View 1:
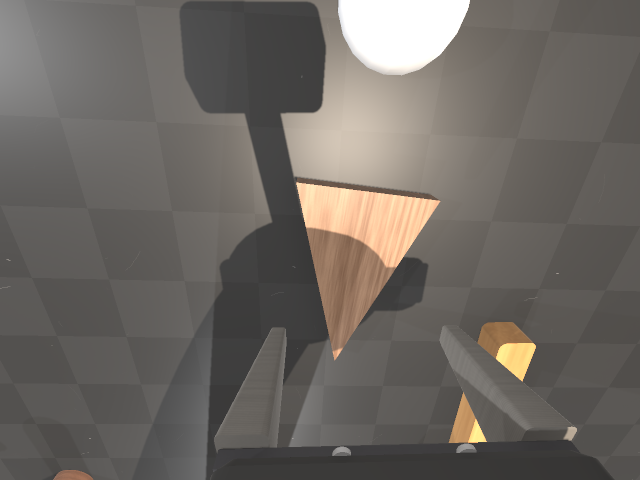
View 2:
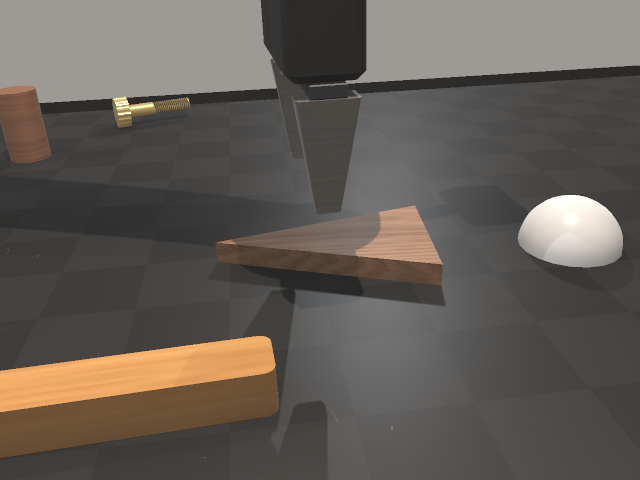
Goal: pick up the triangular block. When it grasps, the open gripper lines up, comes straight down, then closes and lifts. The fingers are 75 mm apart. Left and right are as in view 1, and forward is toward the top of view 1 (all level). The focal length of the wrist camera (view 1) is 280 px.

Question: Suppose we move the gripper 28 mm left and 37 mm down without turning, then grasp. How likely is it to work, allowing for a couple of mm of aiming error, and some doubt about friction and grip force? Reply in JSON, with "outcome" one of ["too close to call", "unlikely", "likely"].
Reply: {"outcome": "unlikely"}
